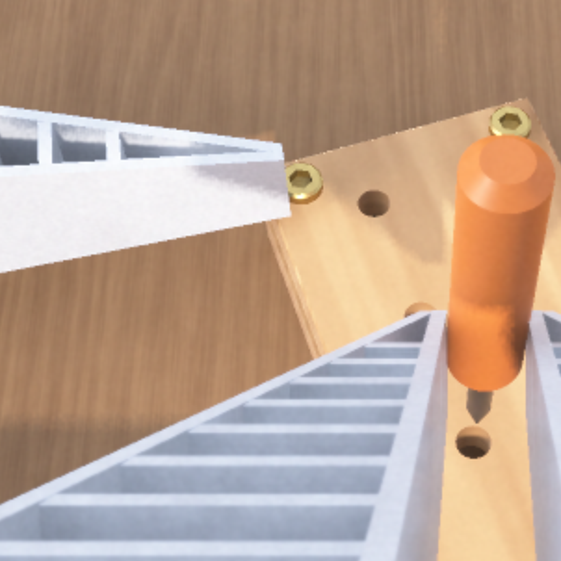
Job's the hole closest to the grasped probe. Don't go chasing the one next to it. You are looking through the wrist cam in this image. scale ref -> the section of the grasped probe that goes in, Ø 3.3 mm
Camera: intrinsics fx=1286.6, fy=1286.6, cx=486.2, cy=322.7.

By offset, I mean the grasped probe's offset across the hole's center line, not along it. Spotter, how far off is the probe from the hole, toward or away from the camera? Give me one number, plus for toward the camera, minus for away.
+0.7 mm

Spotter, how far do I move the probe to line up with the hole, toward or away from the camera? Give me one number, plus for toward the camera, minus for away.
-0.7 mm

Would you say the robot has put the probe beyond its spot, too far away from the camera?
No
